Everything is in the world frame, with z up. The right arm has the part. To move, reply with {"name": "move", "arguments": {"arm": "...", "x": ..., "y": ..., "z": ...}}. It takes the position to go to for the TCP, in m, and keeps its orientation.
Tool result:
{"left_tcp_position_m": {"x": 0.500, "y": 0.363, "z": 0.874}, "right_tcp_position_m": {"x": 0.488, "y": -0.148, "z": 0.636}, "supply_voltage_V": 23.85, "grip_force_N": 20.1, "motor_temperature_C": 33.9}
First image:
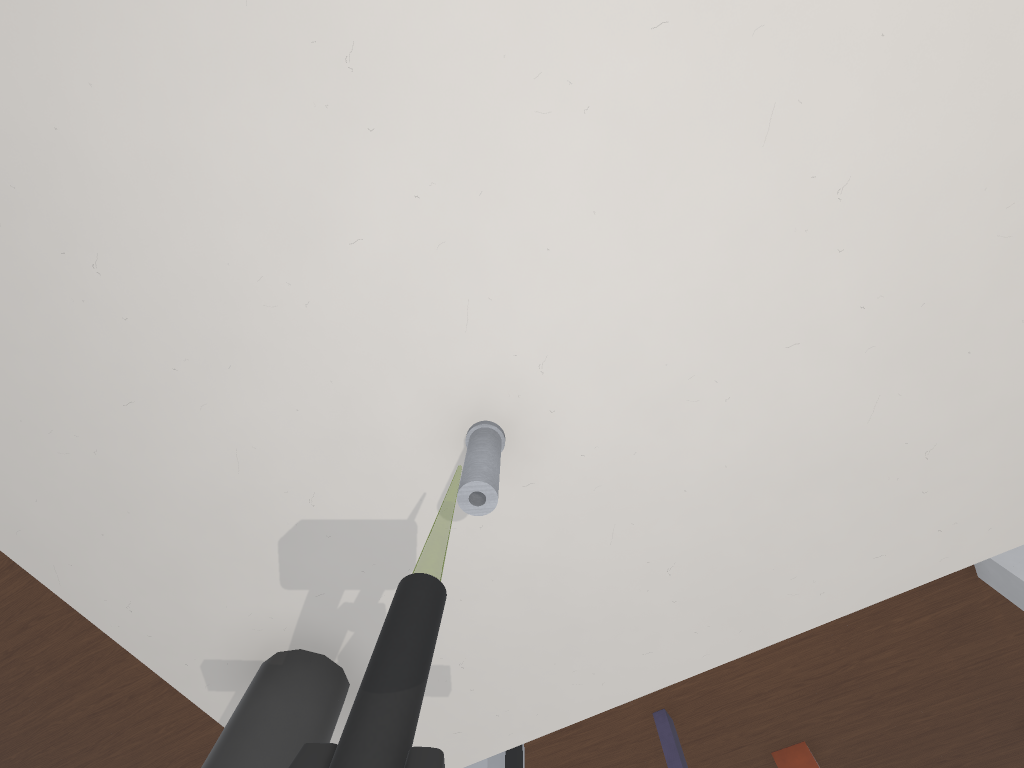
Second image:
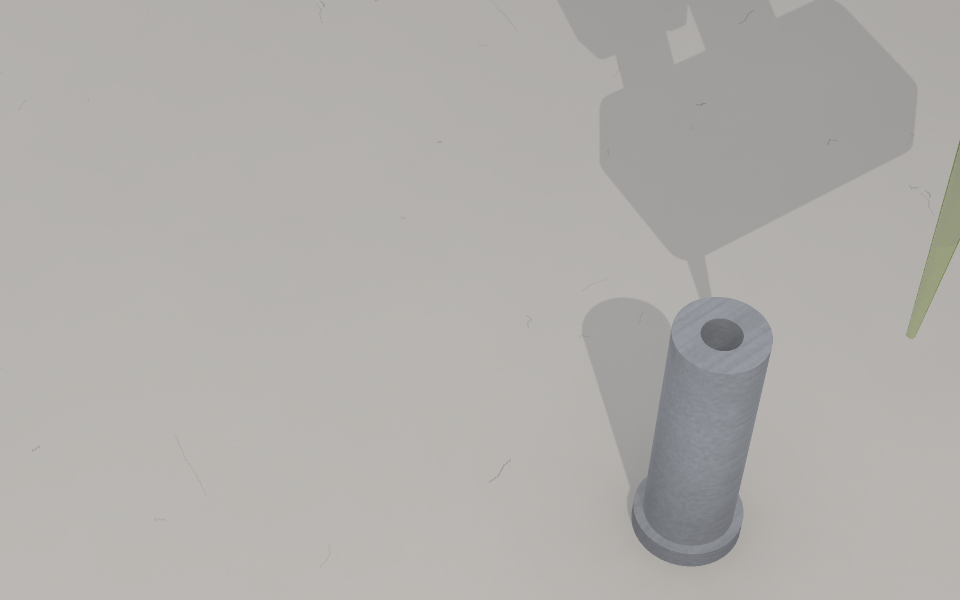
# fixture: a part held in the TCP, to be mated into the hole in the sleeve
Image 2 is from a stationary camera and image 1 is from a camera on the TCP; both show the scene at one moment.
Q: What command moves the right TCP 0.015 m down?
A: {"name": "move", "arguments": {"arm": "right", "x": 0.488, "y": -0.148, "z": 0.621}}
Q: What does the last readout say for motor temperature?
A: 33.9 C
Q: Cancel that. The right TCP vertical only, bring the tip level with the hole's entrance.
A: {"name": "move", "arguments": {"arm": "right", "x": 0.488, "y": -0.148, "z": 0.601}}
